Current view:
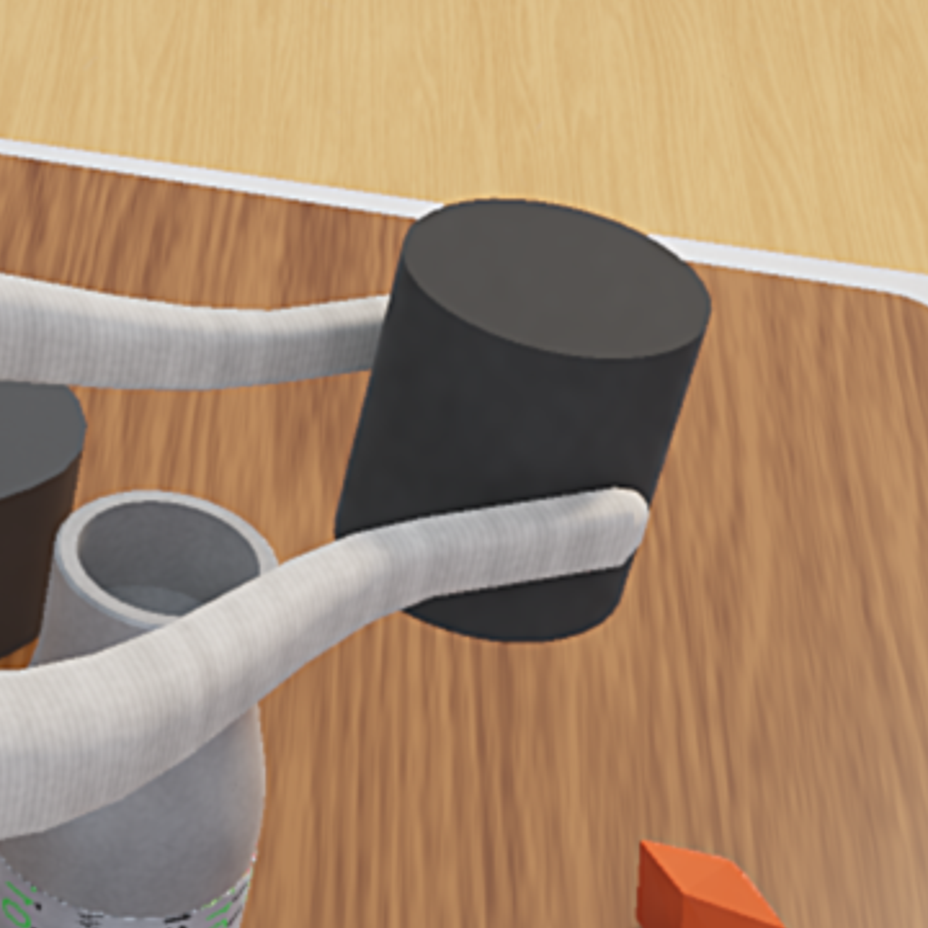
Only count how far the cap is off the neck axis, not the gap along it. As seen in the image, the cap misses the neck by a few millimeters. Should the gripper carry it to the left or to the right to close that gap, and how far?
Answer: To the left, 25 mm

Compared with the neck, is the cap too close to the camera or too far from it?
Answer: Too close

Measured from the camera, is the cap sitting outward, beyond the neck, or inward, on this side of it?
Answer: Inward

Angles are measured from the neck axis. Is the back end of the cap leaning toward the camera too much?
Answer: No

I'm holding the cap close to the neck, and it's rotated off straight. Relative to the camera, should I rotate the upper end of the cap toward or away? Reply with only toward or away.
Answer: toward

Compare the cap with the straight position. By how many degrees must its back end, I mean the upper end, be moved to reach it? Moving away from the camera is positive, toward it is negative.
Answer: -3°
